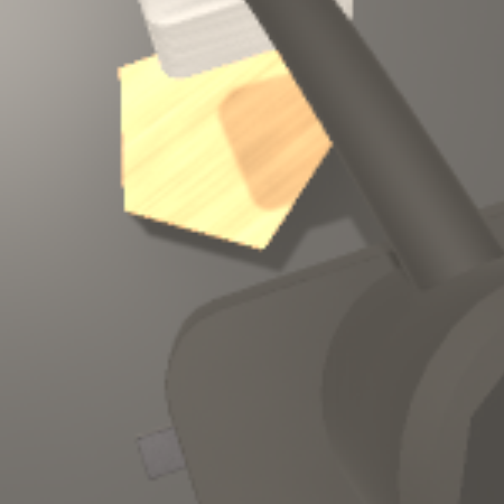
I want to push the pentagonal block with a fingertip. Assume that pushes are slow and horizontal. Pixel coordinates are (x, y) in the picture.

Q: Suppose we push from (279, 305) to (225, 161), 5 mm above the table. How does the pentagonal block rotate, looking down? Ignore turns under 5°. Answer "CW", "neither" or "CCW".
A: neither
